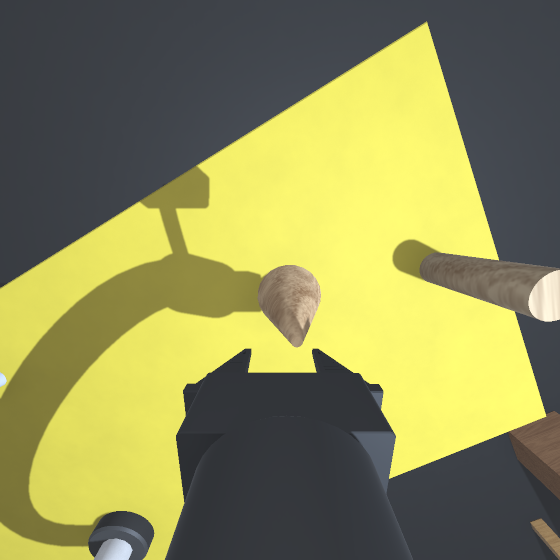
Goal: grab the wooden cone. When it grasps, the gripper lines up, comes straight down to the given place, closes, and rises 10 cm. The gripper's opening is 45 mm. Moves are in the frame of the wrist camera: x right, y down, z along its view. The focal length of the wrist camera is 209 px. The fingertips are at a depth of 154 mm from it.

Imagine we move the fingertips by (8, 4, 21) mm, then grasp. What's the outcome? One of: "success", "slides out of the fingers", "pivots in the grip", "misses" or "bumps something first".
misses

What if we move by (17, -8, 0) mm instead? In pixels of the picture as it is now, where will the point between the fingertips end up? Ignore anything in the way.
(304, 340)

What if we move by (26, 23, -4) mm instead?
(318, 384)
